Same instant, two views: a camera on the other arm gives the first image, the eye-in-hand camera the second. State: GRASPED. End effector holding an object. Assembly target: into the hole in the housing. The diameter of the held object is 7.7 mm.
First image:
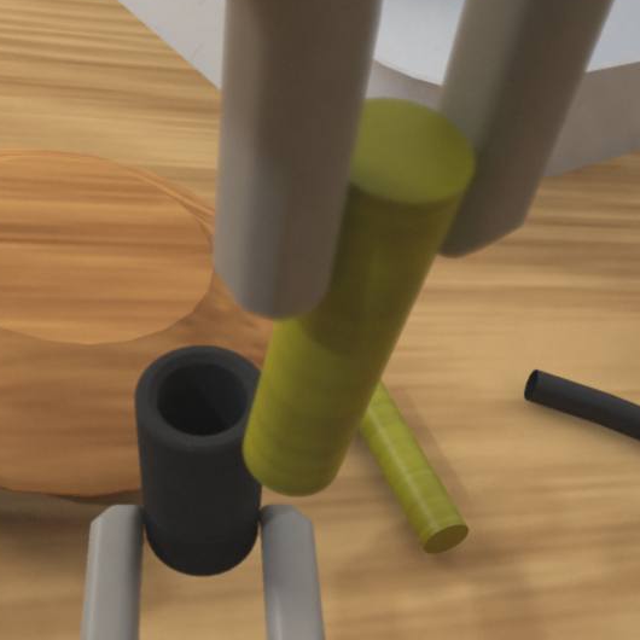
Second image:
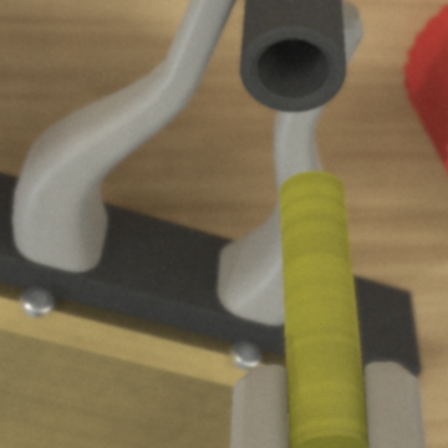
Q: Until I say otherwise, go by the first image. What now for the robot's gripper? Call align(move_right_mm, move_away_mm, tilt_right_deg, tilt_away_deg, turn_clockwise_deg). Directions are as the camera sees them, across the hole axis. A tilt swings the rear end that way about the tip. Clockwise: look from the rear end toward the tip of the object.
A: align(-7.8, 10.1, -6, 6, 0)

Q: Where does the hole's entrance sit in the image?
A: (202, 393)

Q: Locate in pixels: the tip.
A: (292, 451)

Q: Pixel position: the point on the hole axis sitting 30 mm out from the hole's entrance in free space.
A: (202, 119)

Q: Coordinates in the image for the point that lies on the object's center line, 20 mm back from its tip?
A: (348, 293)

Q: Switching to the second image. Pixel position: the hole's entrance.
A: (293, 72)

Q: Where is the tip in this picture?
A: (311, 191)

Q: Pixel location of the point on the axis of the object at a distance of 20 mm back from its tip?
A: (322, 340)

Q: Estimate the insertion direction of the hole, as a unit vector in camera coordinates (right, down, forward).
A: [-0.01, -0.64, 0.76]

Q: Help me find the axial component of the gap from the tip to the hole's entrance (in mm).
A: 6 mm

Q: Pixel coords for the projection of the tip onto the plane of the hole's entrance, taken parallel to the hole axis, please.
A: (311, 155)

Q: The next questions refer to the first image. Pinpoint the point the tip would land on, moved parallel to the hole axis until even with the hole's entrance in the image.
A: (286, 496)

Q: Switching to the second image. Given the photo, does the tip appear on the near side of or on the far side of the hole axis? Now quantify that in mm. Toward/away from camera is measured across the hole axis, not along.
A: Far side, 13 mm

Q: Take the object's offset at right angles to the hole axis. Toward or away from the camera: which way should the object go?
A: Toward the camera

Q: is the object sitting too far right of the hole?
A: yes

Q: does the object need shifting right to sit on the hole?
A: no
